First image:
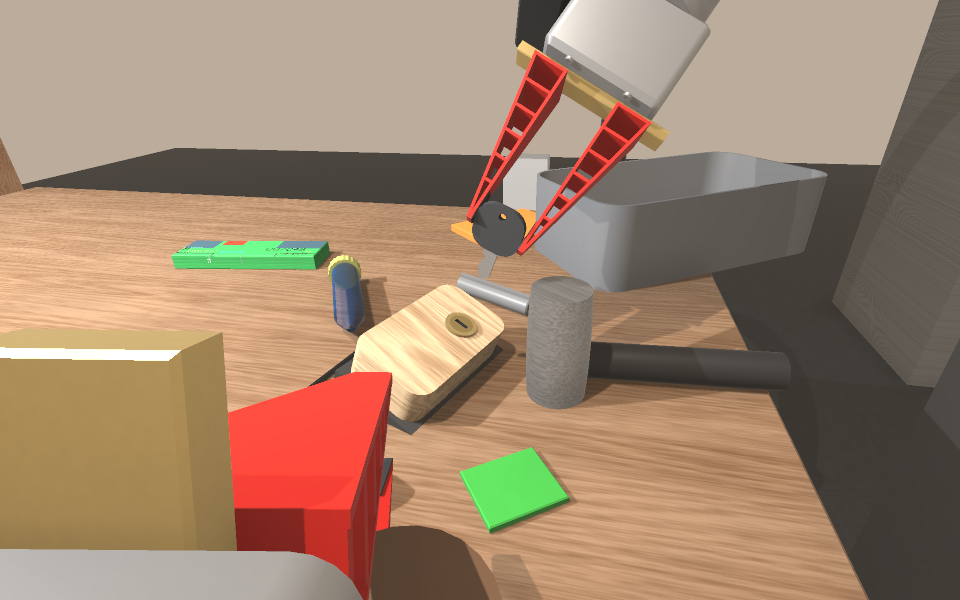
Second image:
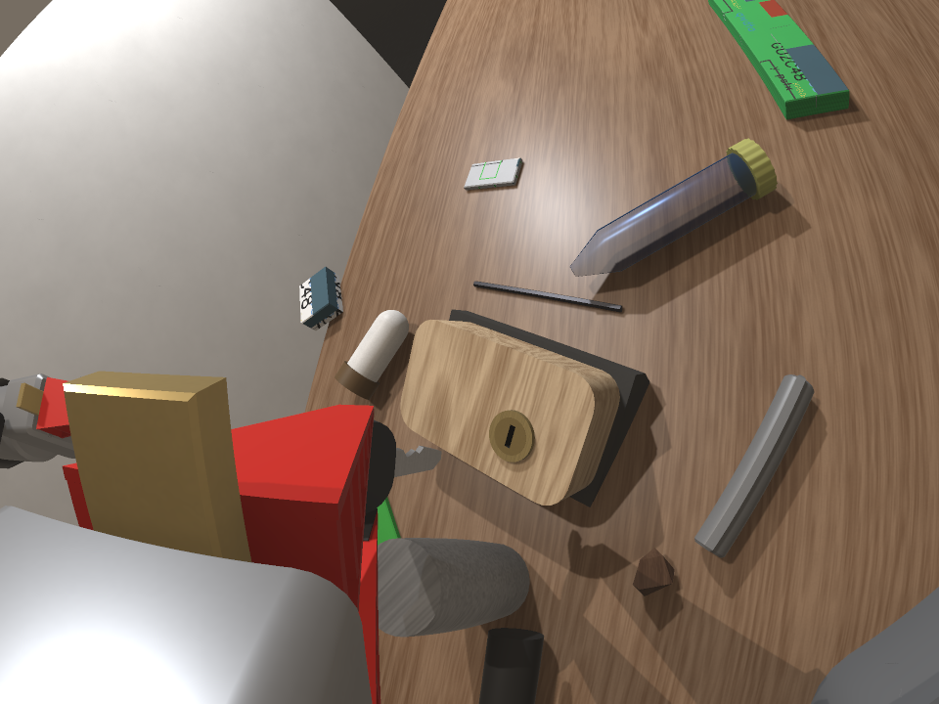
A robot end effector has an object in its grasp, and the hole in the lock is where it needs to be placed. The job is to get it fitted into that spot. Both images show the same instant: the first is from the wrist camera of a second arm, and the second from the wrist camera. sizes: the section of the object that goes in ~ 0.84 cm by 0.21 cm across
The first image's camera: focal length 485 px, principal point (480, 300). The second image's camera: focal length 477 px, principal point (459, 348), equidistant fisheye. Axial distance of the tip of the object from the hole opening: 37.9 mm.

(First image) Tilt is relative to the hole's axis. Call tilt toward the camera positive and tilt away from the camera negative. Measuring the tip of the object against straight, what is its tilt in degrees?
-2.0°

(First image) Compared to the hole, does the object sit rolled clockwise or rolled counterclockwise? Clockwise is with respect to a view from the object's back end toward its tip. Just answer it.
counterclockwise

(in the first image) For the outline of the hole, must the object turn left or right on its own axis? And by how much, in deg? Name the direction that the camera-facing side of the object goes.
left, 10.2 degrees

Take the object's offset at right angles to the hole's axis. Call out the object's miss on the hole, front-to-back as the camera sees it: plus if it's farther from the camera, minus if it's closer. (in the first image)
-0.8 mm

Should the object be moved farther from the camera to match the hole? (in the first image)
Yes

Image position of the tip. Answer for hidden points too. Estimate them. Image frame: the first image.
(481, 277)

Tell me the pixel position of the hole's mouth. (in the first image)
(461, 323)

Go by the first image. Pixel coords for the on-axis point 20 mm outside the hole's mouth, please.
(471, 299)

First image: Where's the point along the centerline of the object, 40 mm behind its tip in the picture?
(503, 217)

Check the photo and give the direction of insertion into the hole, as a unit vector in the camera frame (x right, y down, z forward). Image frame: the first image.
[-0.31, 0.73, 0.61]

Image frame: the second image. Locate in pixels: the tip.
(438, 454)

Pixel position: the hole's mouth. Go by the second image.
(509, 436)

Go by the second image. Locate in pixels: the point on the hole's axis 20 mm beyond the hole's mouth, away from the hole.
(476, 445)

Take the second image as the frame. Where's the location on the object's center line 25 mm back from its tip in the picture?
(375, 465)

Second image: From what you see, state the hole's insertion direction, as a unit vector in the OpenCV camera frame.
[0.65, 0.00, 0.76]

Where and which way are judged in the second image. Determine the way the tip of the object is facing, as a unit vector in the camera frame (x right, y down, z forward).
[0.68, 0.02, 0.73]

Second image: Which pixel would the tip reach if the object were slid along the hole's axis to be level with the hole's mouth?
(508, 436)

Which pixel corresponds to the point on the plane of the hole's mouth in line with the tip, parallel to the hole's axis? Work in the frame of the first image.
(461, 324)
